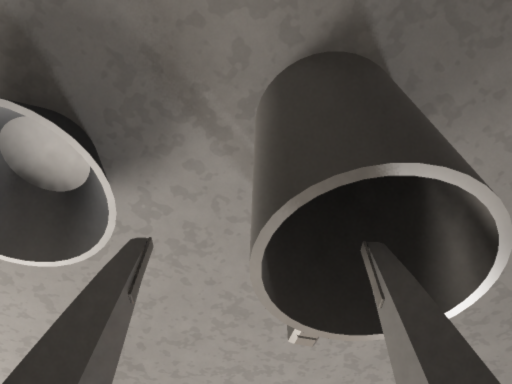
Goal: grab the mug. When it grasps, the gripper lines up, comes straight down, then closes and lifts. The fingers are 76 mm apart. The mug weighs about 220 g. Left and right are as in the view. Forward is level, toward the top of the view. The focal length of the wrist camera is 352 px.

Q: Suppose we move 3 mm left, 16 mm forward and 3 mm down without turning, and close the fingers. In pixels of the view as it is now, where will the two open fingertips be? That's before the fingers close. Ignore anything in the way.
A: [139, 203] and [360, 207]

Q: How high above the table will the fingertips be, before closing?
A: 74 mm

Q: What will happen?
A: It's held firmly, and lifts cleanly.
